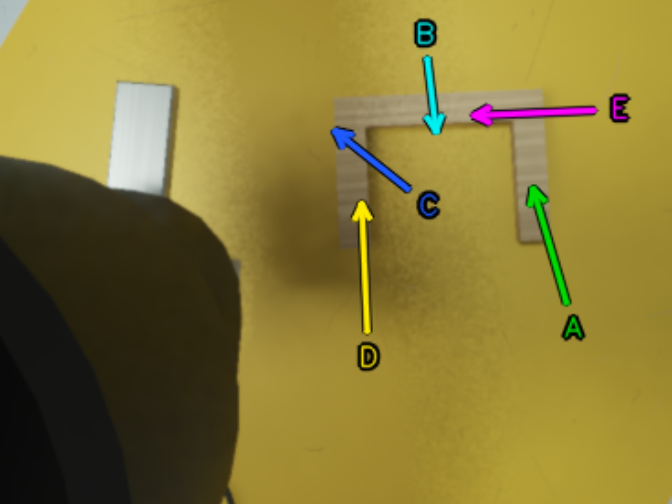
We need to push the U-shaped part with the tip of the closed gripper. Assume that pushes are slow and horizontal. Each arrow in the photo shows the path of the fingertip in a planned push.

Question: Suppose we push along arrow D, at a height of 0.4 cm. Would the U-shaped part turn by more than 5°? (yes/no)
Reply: yes
